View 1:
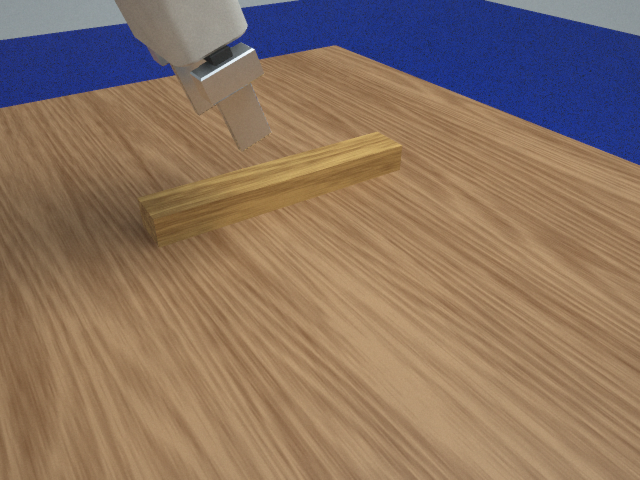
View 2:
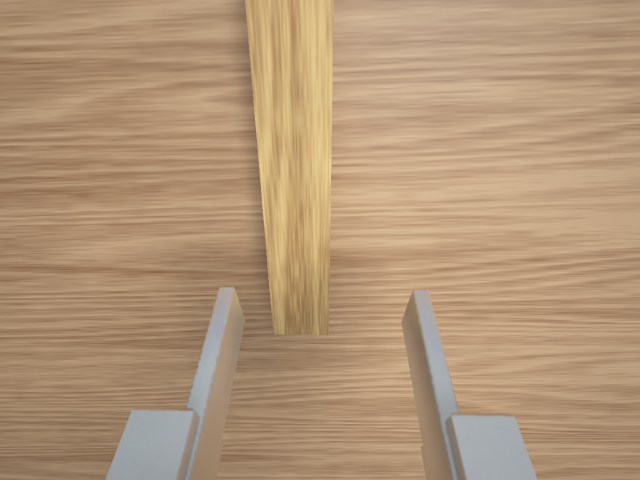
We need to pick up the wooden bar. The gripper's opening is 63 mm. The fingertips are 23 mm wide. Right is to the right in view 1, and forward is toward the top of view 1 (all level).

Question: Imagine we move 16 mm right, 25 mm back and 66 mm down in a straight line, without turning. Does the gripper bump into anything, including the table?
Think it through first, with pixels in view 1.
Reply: Path of the gripper's tip: (231, 123) to (257, 226)
Height above the table: 76 mm to 10 mm
After 55 mm, a finger hits the wooden bar at (219, 190).
Answer: Yes
